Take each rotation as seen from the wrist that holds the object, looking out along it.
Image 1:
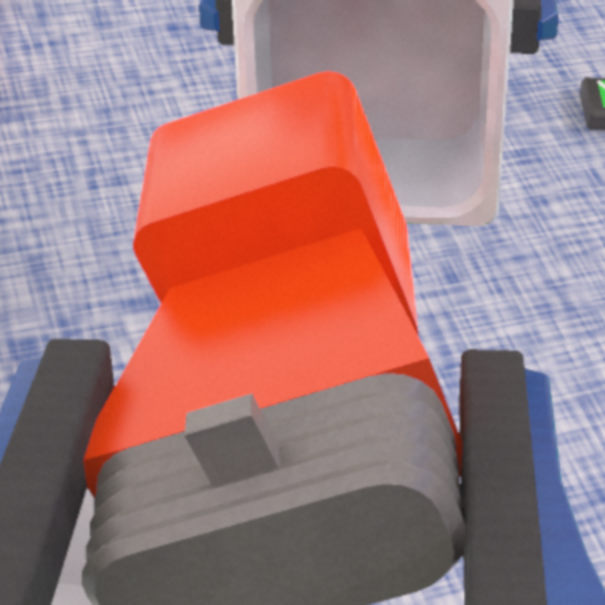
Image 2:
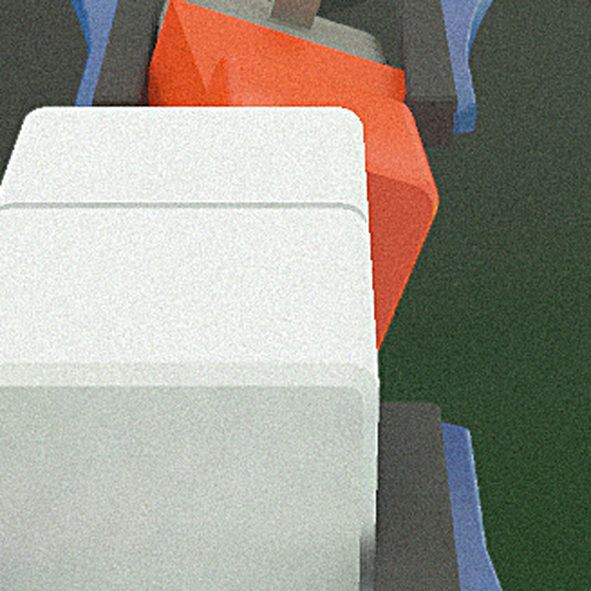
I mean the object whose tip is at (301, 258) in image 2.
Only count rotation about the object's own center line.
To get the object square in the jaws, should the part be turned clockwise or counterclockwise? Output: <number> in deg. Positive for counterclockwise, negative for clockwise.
-19
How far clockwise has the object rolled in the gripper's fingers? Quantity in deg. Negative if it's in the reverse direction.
-19
